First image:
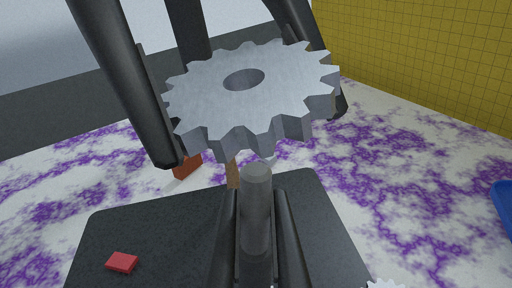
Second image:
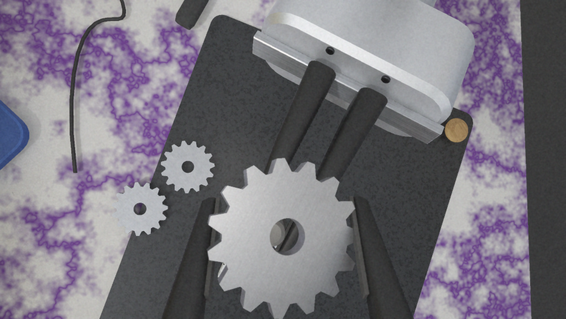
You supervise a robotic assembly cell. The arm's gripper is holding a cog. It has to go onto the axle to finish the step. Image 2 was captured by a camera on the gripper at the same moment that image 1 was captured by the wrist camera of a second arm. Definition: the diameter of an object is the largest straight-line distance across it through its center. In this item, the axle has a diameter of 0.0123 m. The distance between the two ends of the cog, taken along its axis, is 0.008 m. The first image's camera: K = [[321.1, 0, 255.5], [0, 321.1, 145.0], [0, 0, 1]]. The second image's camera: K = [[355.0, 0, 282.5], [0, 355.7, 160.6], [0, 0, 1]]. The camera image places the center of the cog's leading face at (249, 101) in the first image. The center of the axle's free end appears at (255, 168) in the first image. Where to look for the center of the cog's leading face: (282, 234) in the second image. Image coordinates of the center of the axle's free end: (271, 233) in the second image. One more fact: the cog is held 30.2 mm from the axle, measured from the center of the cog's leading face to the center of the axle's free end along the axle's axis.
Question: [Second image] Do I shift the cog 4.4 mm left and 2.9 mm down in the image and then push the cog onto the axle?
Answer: No. Swing the cog's back end 13.8 degrees left, pivoting on its leading end. Then make that move, and slide it straight on.
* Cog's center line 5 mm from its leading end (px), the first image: (245, 87)
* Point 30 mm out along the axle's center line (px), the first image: (256, 95)
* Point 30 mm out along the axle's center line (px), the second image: (270, 242)
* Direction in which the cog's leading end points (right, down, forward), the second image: [-0.25, 0.09, 0.96]
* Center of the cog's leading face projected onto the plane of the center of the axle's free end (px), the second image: (281, 226)
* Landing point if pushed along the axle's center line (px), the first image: (249, 176)
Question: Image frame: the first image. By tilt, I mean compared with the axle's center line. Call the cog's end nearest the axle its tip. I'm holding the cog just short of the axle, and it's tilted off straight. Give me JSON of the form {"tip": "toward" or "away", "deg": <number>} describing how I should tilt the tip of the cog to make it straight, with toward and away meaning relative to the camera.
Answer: {"tip": "toward", "deg": 6.6}
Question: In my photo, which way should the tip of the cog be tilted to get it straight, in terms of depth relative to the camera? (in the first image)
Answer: Toward the camera
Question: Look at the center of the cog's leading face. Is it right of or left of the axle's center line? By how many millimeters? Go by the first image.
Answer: Left, 2.5 mm
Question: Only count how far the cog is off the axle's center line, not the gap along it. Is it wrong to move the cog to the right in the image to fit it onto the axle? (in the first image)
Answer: No
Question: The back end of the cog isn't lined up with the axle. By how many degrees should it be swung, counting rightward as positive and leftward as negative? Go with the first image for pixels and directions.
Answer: +12.1°
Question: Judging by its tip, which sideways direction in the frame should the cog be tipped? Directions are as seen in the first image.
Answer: Left
